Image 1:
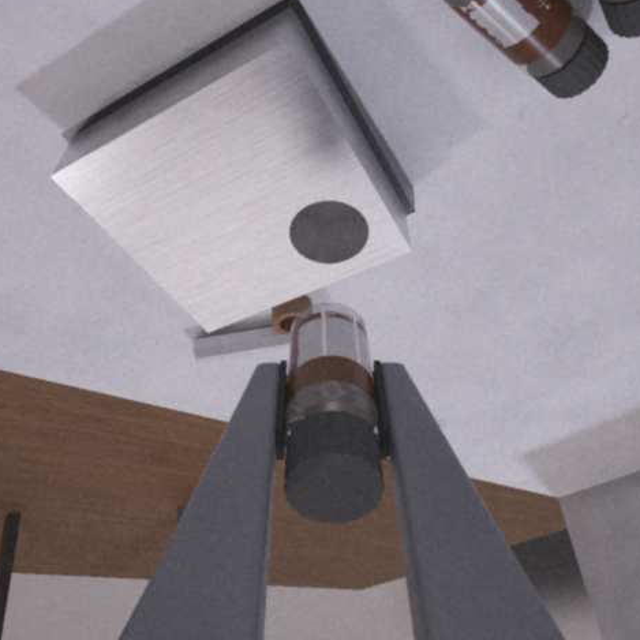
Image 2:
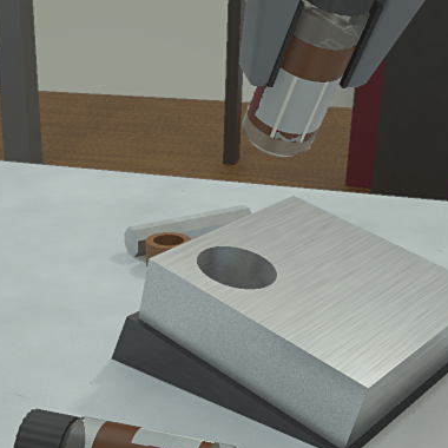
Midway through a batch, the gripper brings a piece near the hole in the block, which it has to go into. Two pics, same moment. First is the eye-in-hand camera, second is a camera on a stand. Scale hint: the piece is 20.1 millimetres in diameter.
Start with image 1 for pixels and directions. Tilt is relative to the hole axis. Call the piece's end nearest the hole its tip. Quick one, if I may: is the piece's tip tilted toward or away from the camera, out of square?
Away
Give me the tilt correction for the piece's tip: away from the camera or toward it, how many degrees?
Toward the camera, 14°
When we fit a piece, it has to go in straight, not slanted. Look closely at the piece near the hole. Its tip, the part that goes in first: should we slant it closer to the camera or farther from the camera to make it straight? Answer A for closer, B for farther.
A
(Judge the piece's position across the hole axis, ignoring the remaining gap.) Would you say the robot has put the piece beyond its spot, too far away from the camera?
No
